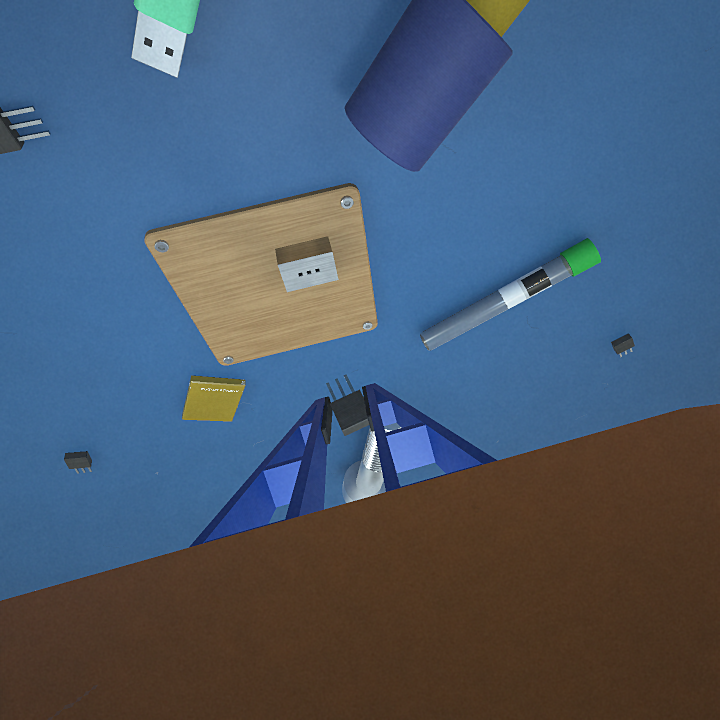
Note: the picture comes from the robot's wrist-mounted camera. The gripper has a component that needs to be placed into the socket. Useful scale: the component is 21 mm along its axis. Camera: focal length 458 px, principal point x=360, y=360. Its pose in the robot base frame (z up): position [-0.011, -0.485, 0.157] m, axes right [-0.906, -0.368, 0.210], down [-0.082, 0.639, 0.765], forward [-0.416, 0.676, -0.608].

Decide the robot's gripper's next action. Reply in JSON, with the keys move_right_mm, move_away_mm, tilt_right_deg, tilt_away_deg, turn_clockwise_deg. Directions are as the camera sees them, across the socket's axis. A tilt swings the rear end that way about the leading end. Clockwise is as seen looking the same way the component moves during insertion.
{"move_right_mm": -1.3, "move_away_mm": -12.5, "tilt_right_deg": -11, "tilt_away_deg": -2, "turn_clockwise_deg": 3}
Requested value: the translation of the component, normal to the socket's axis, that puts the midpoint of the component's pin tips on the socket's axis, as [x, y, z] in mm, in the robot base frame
[6.8, -10.5, 0.0]
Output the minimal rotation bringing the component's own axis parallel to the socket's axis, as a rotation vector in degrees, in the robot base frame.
[-3, 10, 0]
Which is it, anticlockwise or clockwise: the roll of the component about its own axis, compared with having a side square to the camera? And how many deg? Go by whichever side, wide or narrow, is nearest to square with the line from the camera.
clockwise, 2 degrees
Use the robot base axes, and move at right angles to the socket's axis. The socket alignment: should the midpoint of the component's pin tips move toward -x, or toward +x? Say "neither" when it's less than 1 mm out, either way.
+x
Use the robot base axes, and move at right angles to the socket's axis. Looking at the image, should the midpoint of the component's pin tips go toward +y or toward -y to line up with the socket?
-y
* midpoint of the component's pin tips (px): x=336, y=379
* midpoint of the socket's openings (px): x=309, y=272
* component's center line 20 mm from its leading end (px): x=357, y=424
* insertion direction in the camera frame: [-0.21, -0.77, 0.61]
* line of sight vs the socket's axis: 41 degrees
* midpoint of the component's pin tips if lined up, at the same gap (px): x=328, y=359
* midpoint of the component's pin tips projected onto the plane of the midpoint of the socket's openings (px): x=317, y=294
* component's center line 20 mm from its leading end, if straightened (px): x=347, y=426
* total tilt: 11 degrees
